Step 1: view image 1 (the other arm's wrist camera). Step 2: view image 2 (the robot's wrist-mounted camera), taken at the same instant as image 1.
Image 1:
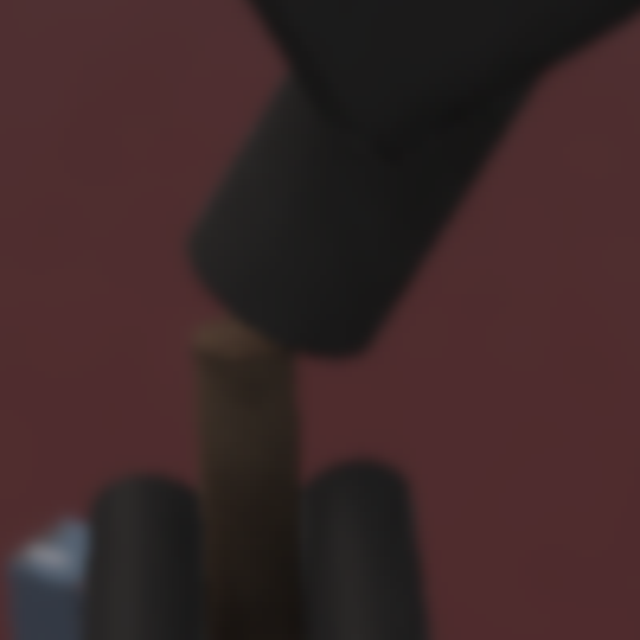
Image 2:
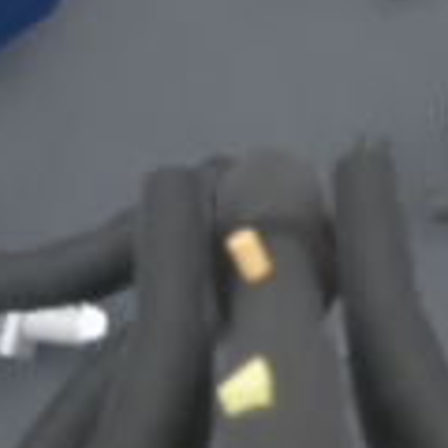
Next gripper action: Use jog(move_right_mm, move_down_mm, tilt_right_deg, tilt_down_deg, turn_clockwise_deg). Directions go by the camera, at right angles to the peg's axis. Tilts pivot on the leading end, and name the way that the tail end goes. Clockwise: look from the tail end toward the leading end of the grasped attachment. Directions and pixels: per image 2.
jog(1.4, -2.7, -8, -30, 0)
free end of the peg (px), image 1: (244, 335)
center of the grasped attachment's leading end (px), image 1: (278, 293)
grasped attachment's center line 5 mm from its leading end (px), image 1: (325, 215)
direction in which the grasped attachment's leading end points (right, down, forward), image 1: [-0.51, 0.83, 0.23]
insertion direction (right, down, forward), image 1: [0.02, 0.98, 0.20]
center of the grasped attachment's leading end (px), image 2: (271, 201)
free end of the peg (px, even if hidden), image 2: (288, 181)
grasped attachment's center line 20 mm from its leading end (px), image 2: (275, 278)
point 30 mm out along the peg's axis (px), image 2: (250, 100)
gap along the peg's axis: 3 mm
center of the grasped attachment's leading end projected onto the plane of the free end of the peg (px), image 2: (275, 208)
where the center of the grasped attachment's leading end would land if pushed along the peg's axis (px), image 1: (280, 352)
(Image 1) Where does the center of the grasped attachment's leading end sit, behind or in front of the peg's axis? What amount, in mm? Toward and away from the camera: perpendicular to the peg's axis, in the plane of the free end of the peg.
2 mm in front
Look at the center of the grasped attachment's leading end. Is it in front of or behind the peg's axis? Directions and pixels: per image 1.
in front
